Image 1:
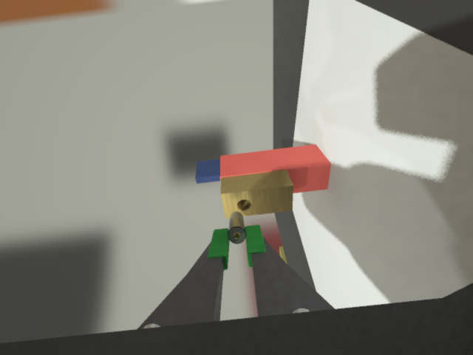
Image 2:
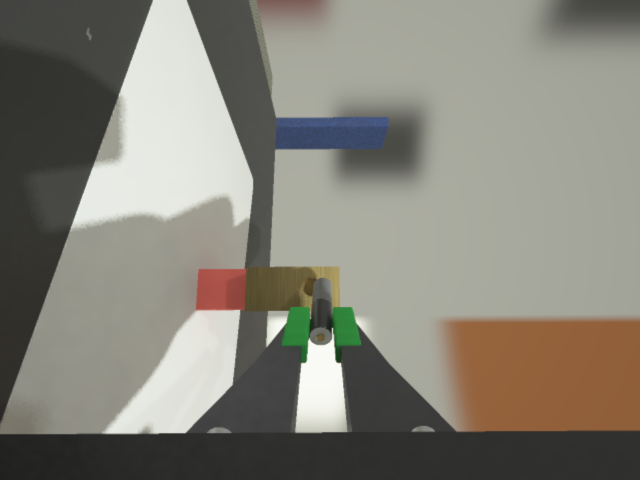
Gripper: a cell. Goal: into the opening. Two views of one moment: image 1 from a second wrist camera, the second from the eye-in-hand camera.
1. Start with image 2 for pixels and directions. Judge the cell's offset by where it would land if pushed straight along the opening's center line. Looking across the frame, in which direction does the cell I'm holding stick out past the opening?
To the right.
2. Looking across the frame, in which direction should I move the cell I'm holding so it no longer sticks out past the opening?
To the left.
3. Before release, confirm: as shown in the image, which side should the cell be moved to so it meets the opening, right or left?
Left
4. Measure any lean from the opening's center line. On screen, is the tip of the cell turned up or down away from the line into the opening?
up
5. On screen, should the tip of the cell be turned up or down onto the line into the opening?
down
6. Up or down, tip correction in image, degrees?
Down 31°
